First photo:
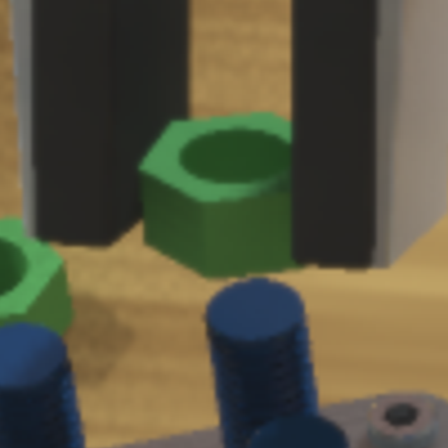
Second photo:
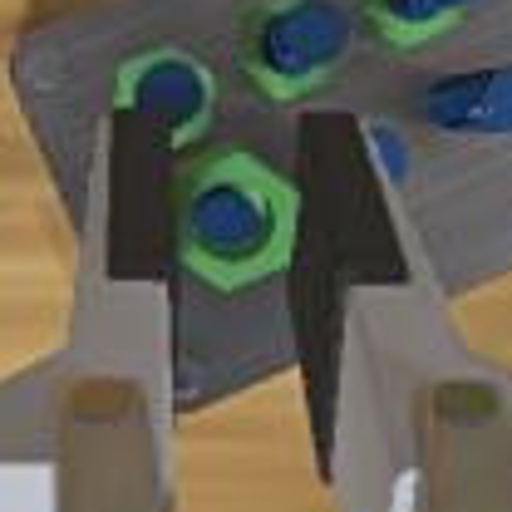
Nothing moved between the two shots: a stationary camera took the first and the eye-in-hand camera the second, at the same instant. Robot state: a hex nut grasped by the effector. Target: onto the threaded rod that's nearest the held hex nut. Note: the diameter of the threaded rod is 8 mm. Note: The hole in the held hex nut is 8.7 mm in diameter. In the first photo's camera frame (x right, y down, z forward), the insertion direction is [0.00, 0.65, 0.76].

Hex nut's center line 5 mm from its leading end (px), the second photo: [231, 217]
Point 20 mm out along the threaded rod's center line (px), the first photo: [224, 102]
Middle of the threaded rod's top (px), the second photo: [228, 225]
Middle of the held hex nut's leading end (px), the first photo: [241, 236]

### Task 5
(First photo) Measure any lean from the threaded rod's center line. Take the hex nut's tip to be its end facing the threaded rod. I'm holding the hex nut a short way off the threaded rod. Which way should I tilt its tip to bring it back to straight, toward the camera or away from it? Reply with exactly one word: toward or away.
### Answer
away
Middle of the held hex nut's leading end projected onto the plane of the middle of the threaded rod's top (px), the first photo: [255, 332]

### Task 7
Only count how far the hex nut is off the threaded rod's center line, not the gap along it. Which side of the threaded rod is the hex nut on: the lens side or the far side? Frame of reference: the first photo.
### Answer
the lens side

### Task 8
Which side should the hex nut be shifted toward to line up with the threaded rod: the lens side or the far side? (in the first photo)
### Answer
the far side
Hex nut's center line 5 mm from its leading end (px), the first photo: [237, 177]
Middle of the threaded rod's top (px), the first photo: [254, 308]

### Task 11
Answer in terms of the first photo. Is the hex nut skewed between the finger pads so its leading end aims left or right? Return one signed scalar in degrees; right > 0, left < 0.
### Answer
-1
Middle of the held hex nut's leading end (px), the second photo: [228, 206]
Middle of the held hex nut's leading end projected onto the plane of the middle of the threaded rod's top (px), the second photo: [222, 201]

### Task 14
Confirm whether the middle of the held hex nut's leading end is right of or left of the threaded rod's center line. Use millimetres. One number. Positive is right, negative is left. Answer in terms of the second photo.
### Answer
-1

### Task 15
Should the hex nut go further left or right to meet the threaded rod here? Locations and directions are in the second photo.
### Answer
right
